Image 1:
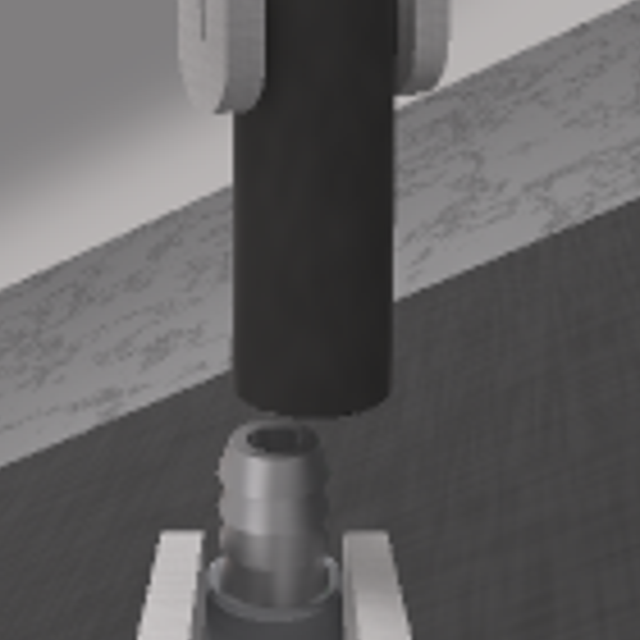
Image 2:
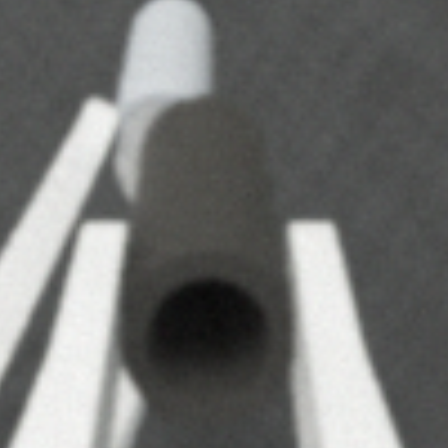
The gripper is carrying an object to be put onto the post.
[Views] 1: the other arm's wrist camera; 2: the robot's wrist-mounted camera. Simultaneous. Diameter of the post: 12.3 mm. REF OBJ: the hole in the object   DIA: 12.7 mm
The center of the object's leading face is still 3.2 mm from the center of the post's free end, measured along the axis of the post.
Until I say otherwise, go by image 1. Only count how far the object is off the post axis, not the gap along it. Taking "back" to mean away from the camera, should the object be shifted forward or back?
forward
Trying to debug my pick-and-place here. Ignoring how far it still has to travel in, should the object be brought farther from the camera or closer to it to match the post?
Closer
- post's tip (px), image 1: [274, 438]
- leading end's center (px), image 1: [311, 386]
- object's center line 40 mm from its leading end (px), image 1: [315, 37]
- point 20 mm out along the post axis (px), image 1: [274, 260]
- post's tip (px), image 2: [157, 177]
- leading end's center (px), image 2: [203, 159]
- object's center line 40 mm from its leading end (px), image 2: [207, 300]
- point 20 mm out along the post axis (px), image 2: [150, 243]
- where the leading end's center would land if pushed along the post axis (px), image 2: [203, 150]
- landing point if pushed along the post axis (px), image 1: [311, 413]
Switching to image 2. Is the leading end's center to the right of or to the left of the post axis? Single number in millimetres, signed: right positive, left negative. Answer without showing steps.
6.4
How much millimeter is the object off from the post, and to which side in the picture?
6.4 mm to the right
